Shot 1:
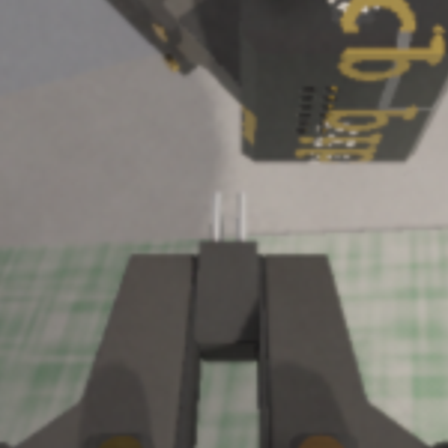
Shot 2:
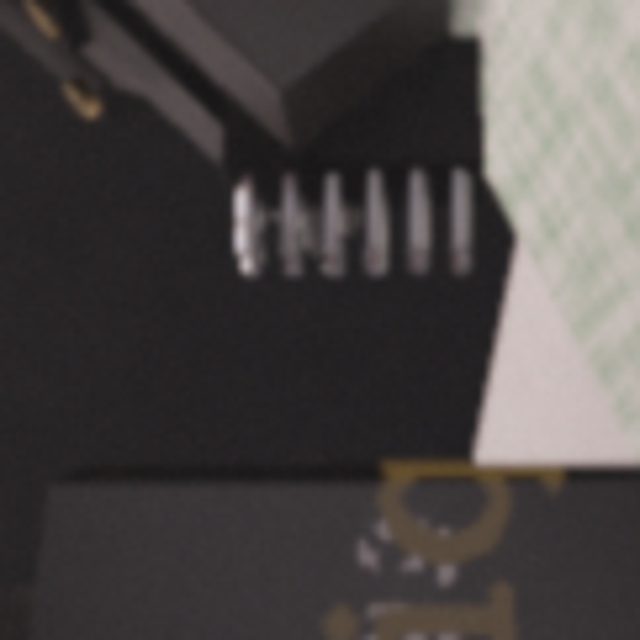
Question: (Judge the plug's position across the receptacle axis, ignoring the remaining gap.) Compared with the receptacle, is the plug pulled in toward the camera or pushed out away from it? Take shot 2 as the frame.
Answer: Pulled in
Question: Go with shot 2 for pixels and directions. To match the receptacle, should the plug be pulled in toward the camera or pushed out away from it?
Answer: Pushed out
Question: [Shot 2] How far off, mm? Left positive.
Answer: 1.7 mm
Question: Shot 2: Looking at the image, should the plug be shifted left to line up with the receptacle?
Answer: No
